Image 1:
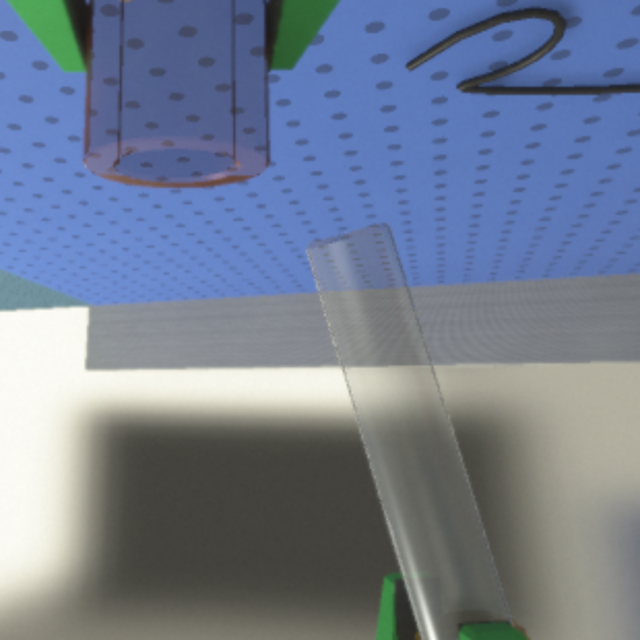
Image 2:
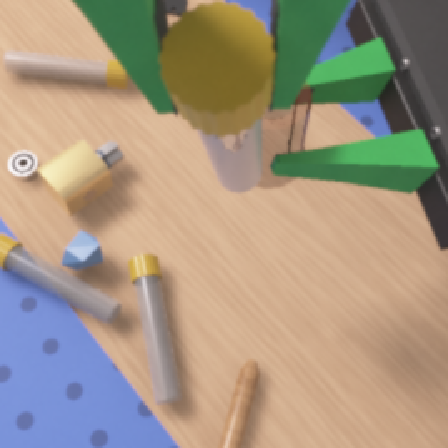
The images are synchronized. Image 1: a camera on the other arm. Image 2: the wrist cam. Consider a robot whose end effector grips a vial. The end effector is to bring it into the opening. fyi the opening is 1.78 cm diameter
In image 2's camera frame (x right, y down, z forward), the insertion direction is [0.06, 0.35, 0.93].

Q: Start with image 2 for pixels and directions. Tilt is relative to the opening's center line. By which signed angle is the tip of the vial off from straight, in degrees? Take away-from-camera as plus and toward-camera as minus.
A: +17°
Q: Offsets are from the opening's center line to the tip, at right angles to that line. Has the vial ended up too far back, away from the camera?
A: No
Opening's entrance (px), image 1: [176, 167]
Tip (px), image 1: [345, 232]
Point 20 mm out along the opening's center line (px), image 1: [175, 300]
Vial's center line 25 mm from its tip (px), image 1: [387, 371]
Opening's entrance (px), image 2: [273, 96]
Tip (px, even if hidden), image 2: [239, 170]
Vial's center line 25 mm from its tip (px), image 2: [235, 151]
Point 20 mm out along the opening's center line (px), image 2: [276, 57]
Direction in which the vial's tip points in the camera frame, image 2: [0.10, 0.07, 0.99]
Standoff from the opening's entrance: 6.7 mm
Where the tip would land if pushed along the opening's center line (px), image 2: [239, 180]
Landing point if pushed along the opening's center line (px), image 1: [344, 195]
